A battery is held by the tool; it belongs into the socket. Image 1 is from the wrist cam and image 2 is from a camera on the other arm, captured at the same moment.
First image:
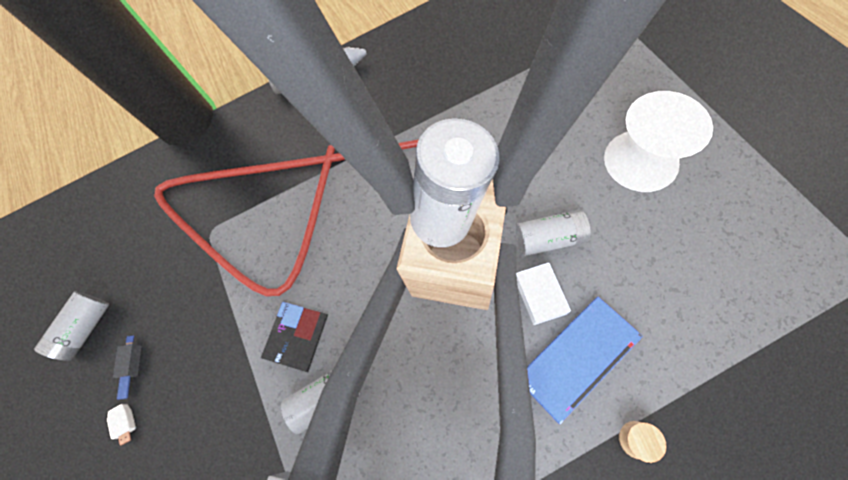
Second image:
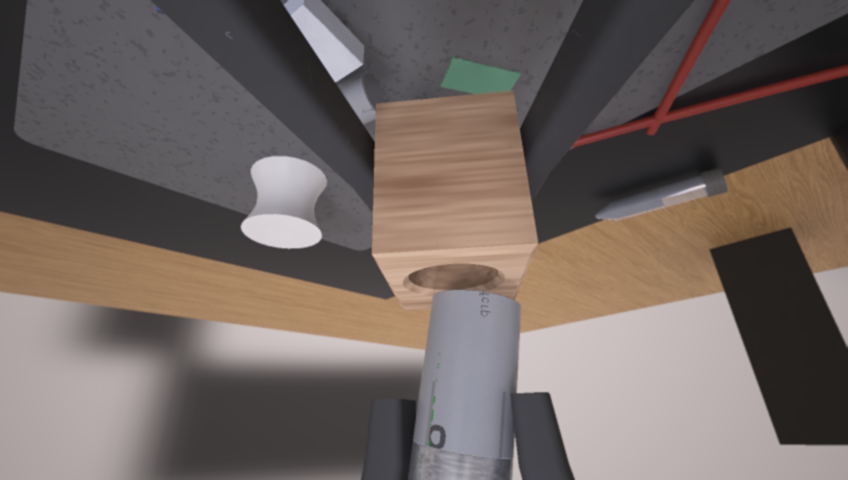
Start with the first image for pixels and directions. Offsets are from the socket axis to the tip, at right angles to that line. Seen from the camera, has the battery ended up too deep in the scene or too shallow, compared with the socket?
Too deep

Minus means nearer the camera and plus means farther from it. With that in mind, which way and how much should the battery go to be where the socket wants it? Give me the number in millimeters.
-3.6 mm

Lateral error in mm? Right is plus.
-5.5 mm

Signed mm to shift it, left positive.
-5.5 mm

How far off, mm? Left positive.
5.5 mm

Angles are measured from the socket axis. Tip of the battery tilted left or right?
Left
